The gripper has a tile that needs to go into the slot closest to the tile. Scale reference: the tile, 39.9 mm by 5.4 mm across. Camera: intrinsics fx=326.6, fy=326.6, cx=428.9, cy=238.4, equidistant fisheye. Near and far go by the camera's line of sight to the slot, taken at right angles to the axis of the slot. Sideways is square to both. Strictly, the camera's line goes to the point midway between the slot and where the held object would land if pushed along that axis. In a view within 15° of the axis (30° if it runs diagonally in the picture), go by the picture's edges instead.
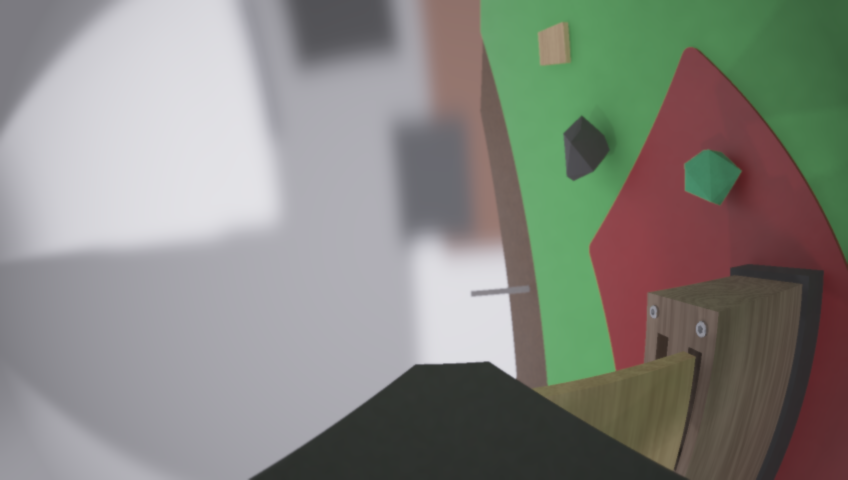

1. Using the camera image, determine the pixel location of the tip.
[681, 416]

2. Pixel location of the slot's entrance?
[684, 413]

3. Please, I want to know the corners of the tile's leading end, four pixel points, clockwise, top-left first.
[684, 350], [695, 356], [673, 472], [664, 463]

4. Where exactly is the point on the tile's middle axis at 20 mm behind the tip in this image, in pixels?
[623, 436]

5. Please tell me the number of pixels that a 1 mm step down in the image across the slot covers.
3.2

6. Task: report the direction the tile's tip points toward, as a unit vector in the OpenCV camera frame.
[0.99, -0.11, -0.07]

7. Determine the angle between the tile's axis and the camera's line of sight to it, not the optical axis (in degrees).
55°

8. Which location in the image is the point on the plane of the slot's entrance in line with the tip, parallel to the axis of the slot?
[686, 414]

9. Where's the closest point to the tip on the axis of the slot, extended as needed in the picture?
[678, 415]

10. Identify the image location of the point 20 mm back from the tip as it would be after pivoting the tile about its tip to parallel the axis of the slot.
[623, 434]

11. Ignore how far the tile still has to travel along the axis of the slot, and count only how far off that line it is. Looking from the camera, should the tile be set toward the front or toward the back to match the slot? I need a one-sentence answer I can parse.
It should be set toward the back.

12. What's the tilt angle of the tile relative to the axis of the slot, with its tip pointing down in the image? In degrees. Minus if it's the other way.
-1
